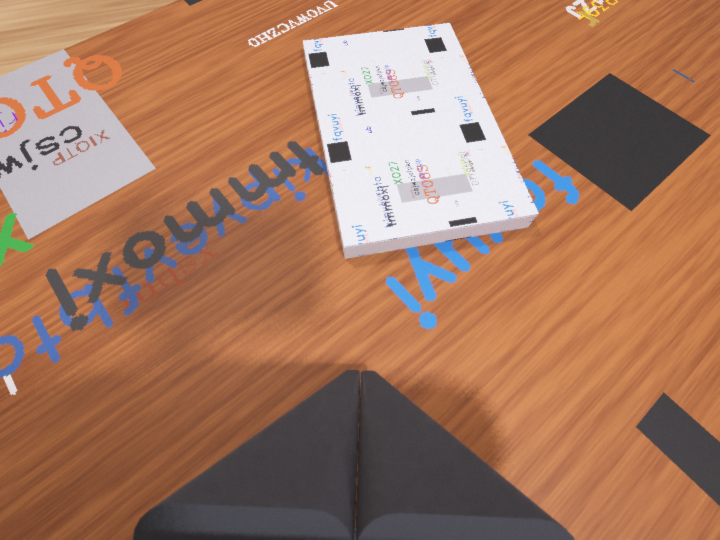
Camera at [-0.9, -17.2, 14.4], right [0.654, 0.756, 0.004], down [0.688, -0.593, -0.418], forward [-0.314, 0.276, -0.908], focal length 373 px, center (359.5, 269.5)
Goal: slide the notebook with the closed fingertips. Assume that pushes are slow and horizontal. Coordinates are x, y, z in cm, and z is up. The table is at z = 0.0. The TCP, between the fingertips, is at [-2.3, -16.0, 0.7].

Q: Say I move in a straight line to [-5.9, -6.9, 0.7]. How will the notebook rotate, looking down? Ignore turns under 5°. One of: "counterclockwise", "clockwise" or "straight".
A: counterclockwise
